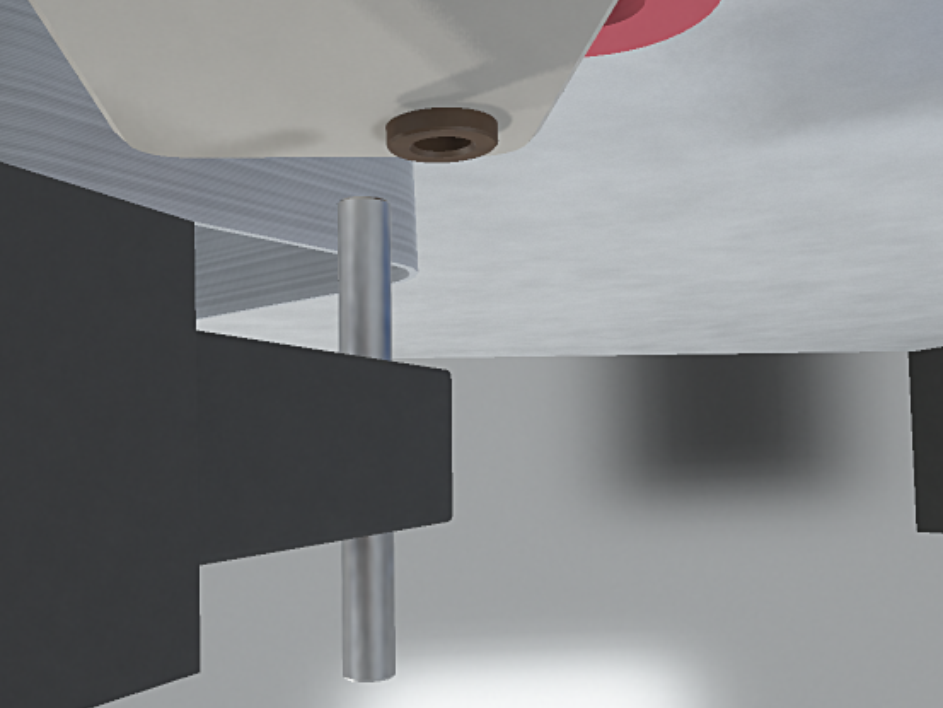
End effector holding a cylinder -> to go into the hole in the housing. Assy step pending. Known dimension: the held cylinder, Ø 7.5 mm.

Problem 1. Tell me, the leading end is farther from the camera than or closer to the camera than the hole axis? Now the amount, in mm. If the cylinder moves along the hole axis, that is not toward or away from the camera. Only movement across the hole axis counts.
3 mm closer
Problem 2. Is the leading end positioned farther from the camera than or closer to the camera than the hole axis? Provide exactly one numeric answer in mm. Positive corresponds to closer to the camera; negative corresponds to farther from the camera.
3
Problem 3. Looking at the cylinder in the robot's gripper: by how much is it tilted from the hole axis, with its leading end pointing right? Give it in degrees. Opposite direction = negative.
2.2
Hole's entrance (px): (442, 147)
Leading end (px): (364, 201)
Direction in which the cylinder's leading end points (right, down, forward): [-0.01, -1.00, -0.02]
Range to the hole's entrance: 15.3 cm
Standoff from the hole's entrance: 8 mm
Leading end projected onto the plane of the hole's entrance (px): (361, 143)
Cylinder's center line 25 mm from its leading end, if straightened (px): (372, 380)
